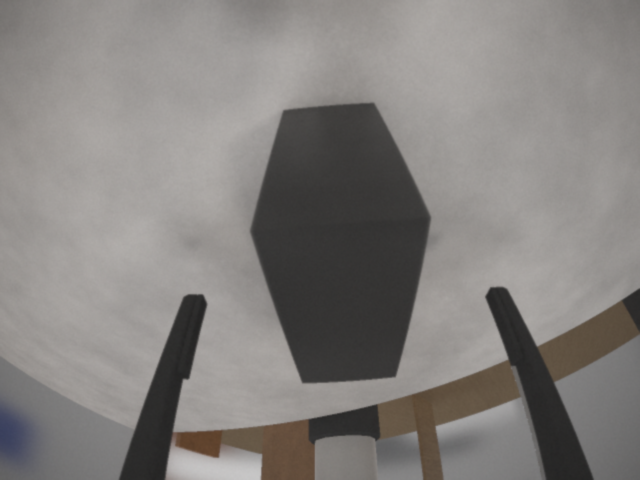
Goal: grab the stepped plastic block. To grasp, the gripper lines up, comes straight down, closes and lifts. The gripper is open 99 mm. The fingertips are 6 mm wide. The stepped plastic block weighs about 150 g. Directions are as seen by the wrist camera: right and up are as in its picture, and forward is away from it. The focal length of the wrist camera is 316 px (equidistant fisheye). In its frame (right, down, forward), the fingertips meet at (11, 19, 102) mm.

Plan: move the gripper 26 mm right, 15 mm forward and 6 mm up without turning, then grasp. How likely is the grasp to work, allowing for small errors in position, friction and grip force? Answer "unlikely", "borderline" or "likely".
likely

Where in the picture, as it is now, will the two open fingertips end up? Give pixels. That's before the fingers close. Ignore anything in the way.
(285, 276) and (520, 268)
